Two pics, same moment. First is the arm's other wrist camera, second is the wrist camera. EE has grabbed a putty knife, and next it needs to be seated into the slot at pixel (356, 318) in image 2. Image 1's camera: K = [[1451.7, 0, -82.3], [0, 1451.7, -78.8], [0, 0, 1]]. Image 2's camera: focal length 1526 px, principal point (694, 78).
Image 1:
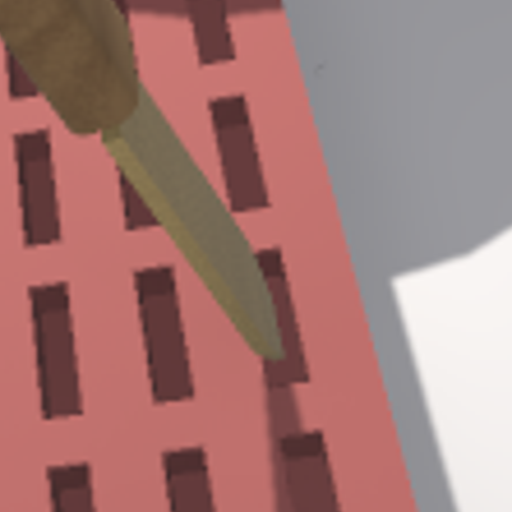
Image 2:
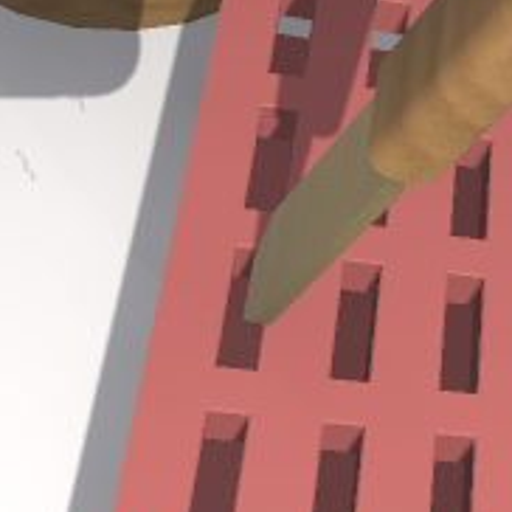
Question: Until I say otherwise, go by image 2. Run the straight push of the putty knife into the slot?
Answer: Not yet. Tilt the putty knife's upper end 15° left and 8° away from the camera, pivoting on its lower end. Shift the putty knife 14.3 mm right and 1.4 mm toward the camera. Then guide it straight in.
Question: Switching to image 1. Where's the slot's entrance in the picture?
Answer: (163, 332)
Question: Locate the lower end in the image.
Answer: (273, 328)
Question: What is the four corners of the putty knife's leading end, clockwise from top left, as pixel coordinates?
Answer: (263, 299), (271, 297), (284, 359), (276, 361)
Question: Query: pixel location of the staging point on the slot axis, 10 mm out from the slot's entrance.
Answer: (153, 299)
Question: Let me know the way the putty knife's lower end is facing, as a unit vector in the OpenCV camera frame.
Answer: [0.49, 0.67, 0.56]
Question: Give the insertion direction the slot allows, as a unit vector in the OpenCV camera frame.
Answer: [0.25, 0.63, 0.73]
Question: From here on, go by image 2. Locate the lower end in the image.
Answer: (252, 288)
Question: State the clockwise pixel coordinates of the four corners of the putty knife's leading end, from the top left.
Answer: (254, 256), (262, 258), (250, 321), (242, 319)
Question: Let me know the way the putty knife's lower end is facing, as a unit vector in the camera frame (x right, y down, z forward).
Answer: [-0.53, 0.44, 0.72]
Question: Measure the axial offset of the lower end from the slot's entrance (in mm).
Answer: 0.9 mm
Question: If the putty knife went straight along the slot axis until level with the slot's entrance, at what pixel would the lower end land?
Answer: (252, 292)
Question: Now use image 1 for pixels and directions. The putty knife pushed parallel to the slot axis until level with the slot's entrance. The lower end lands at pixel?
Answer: (274, 331)
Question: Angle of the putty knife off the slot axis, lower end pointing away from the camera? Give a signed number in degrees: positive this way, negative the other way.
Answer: -9
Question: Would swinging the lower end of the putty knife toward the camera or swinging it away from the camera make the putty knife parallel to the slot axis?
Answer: Away
